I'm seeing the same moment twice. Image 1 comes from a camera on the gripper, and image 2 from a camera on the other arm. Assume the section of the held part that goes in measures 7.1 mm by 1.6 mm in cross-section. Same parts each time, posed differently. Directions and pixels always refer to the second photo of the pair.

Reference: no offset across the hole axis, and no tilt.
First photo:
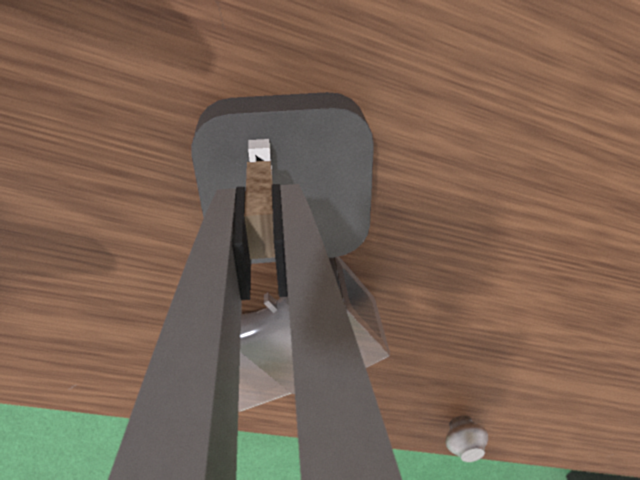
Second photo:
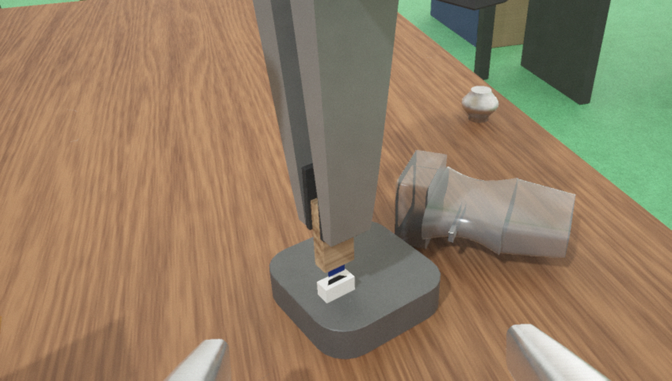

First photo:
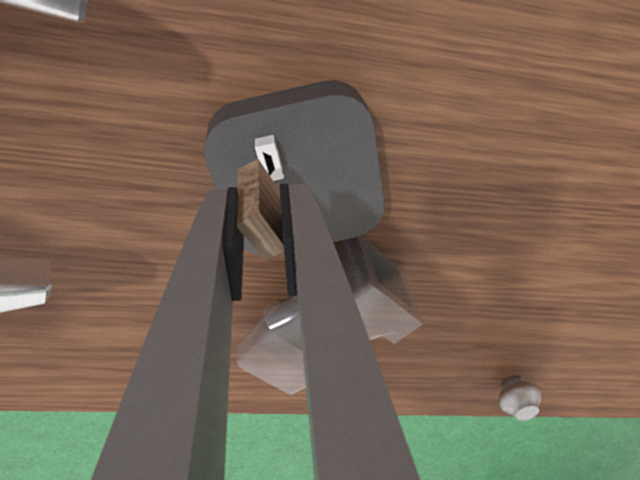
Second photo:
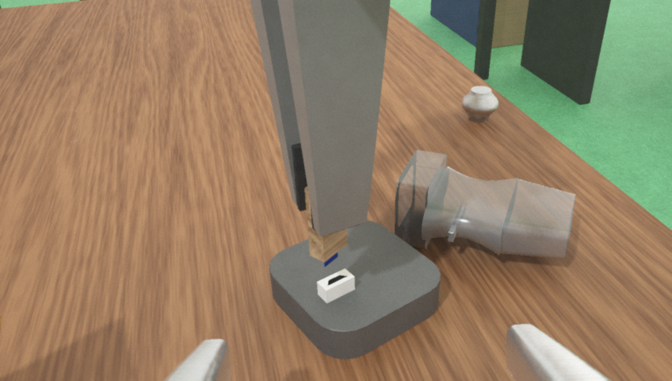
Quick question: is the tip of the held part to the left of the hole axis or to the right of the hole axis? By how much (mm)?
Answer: 1.8 mm left
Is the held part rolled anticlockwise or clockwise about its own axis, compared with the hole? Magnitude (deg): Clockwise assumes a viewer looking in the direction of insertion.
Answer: 16.4 degrees anticlockwise
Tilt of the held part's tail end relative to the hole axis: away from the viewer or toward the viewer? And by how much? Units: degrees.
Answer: 0.0 degrees
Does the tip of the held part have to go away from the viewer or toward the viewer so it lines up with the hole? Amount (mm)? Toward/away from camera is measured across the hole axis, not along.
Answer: 3.7 mm away
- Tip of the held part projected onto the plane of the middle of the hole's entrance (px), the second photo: (331, 286)
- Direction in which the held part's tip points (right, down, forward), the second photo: [0.04, 0.84, 0.54]
